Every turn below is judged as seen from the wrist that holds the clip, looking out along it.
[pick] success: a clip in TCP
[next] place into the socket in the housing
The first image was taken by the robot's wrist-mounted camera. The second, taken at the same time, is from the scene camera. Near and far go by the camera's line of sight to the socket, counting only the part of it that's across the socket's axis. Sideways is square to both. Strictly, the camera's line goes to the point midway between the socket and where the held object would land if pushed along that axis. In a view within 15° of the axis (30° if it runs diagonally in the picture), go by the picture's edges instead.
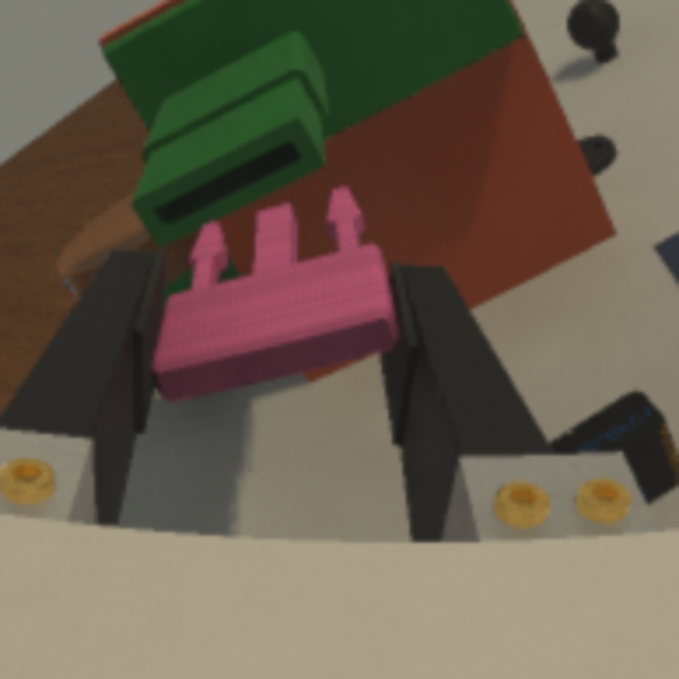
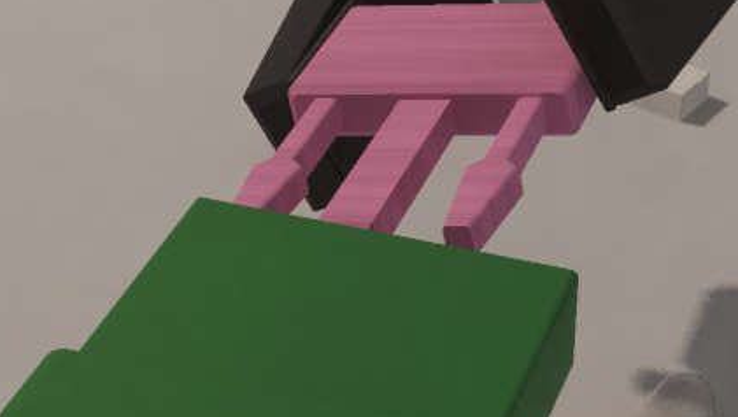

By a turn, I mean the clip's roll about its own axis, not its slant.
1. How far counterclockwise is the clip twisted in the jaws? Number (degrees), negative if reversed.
20
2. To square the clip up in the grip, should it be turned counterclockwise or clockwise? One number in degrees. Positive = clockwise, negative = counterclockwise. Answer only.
20
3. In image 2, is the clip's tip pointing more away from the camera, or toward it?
toward
